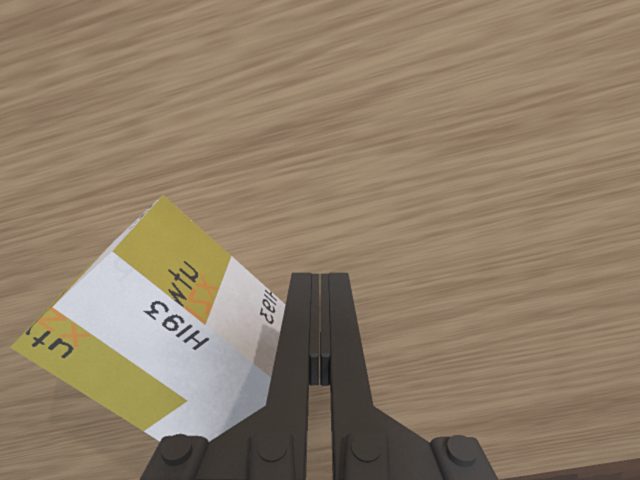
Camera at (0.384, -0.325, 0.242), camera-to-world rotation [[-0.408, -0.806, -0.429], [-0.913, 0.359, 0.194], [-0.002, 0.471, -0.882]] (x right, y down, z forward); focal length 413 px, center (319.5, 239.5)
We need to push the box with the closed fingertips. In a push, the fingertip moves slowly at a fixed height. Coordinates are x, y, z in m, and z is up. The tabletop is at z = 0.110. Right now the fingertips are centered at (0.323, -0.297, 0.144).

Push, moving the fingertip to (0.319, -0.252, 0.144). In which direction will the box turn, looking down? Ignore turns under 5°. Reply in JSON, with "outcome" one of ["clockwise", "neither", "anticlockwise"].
{"outcome": "neither"}
